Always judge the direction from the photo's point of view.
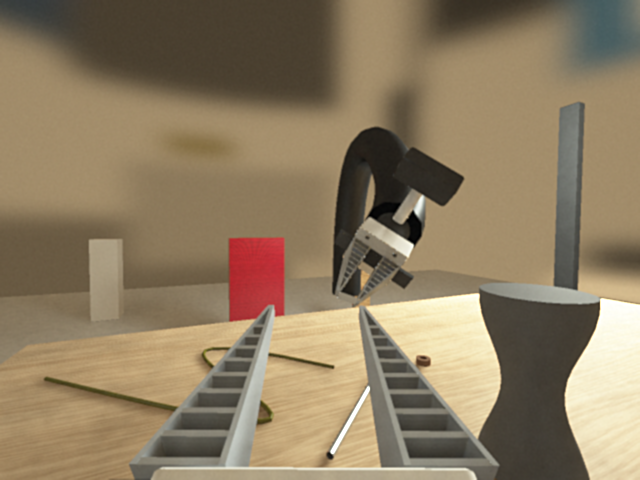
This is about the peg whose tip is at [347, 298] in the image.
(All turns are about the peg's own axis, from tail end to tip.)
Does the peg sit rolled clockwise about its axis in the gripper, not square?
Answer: no
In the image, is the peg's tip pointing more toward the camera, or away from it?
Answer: toward
